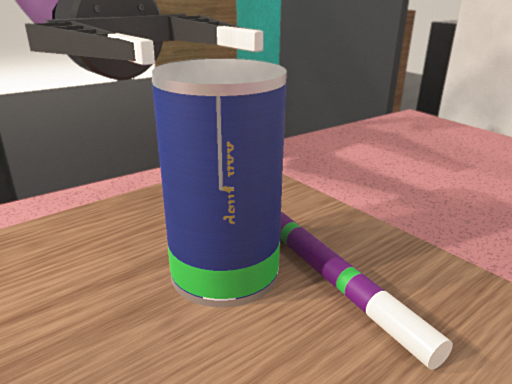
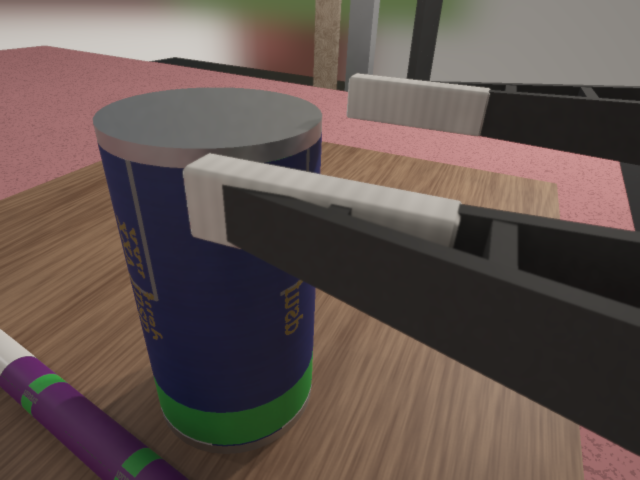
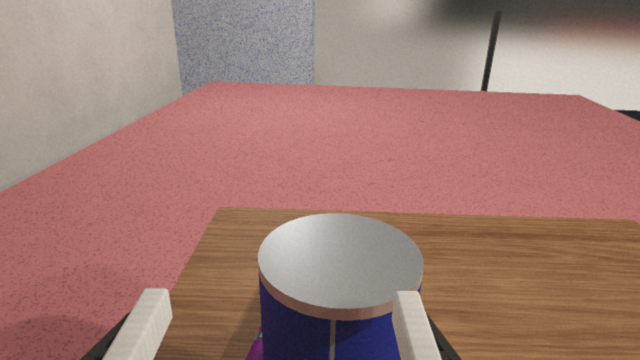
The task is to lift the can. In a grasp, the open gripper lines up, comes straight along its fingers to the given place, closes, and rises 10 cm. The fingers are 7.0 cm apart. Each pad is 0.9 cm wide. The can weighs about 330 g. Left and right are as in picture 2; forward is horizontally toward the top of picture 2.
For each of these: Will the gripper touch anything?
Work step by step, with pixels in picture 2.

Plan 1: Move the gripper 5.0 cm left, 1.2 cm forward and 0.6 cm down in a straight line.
Path of the gripper's tip: (299, 129) to (109, 130)
Height above the table: 12.7 cm to 12.2 cm
After 0.9 cm, a finger hits the can at (320, 114).
Answer: Yes
